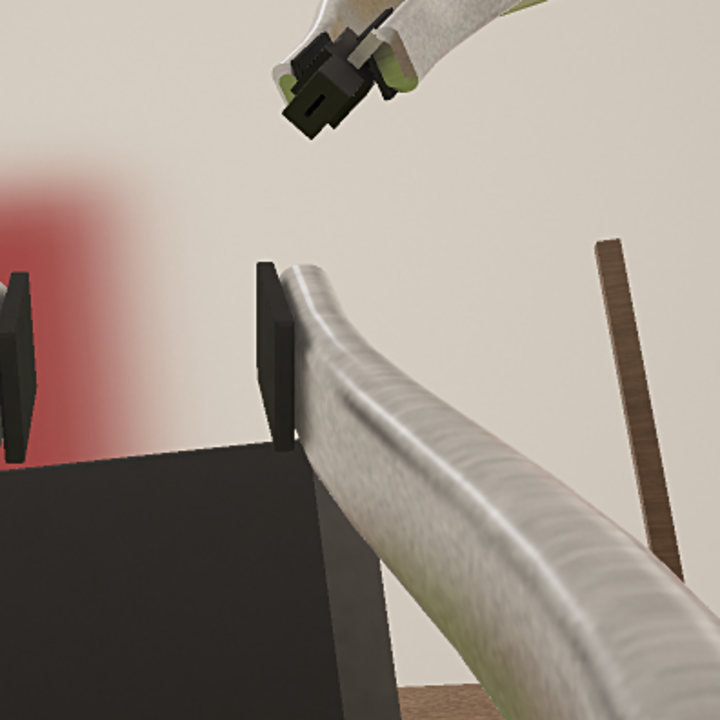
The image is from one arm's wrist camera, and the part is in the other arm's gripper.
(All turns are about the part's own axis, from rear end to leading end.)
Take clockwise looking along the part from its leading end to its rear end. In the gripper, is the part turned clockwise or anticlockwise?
Anticlockwise

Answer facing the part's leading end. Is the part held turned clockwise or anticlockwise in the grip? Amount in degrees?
26.9° anticlockwise

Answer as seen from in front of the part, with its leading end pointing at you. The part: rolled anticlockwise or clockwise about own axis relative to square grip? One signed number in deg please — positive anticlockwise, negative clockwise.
26.9

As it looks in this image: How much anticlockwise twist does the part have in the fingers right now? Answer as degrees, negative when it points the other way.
26.9
